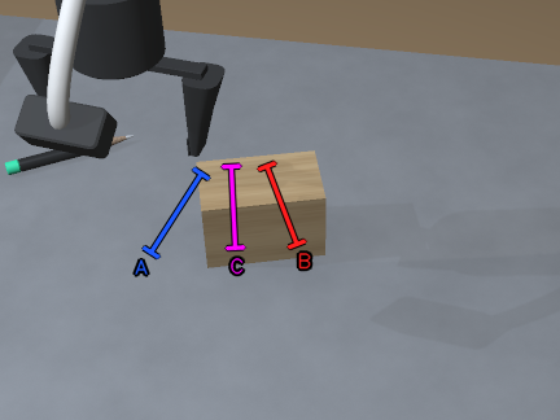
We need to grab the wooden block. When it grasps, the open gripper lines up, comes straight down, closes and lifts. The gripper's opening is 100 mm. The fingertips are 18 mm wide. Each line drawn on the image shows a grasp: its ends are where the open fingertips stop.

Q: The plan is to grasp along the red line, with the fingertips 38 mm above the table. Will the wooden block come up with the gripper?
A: Yes.
